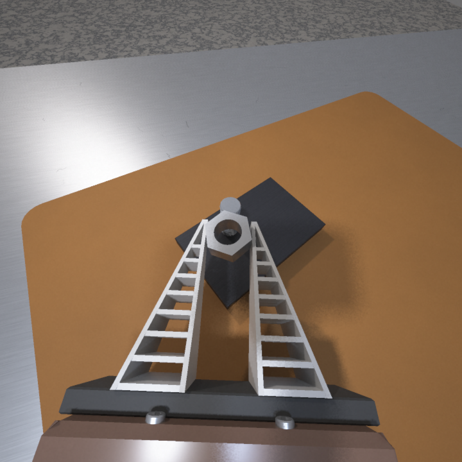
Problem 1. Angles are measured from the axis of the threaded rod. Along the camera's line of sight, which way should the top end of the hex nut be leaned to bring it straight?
Away from the camera
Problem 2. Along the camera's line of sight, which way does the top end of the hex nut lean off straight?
Toward the camera
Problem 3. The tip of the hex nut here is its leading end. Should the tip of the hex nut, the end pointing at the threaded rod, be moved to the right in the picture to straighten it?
No
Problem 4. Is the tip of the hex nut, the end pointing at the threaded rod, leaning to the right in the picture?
Yes
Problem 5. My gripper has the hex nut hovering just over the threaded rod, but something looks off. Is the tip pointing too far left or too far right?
Too far right.
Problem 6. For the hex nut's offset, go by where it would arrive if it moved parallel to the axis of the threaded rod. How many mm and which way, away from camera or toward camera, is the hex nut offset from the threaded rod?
23.9 mm toward the camera.
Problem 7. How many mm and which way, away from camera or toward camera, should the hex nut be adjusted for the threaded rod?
23.9 mm away from the camera.
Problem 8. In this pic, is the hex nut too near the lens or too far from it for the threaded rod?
Too near
